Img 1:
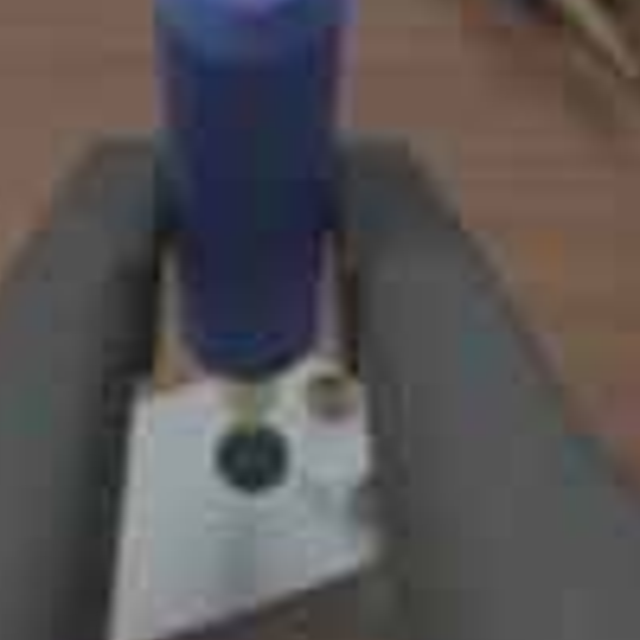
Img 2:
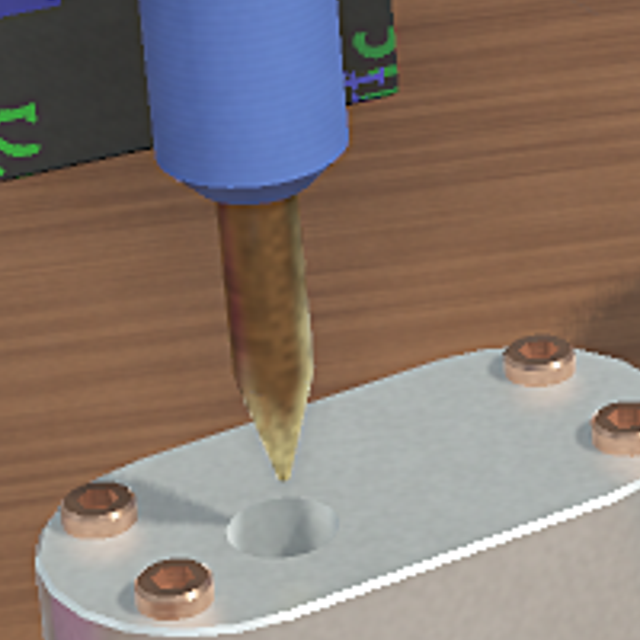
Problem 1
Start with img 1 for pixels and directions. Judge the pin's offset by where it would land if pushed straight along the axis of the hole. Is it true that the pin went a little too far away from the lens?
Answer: Yes
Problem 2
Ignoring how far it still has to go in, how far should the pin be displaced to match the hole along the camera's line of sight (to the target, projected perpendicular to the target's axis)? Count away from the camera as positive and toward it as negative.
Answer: -0.8 mm
